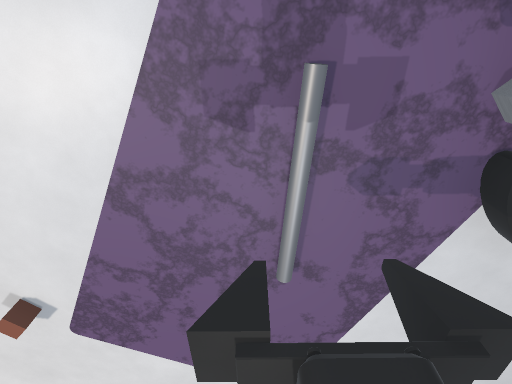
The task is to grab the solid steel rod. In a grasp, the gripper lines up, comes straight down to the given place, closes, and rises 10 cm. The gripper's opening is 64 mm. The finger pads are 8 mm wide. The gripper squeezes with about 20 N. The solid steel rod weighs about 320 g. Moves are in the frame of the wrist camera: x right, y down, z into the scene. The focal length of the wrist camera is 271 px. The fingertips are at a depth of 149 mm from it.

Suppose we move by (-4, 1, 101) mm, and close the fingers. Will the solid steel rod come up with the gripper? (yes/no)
no

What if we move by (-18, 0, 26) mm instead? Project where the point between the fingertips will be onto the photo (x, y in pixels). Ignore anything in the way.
(285, 253)

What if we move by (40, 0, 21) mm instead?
(378, 254)

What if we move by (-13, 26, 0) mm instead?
(300, 311)

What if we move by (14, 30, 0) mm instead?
(348, 319)

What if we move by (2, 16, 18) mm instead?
(320, 282)

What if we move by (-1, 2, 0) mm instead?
(321, 267)

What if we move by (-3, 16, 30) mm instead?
(308, 275)
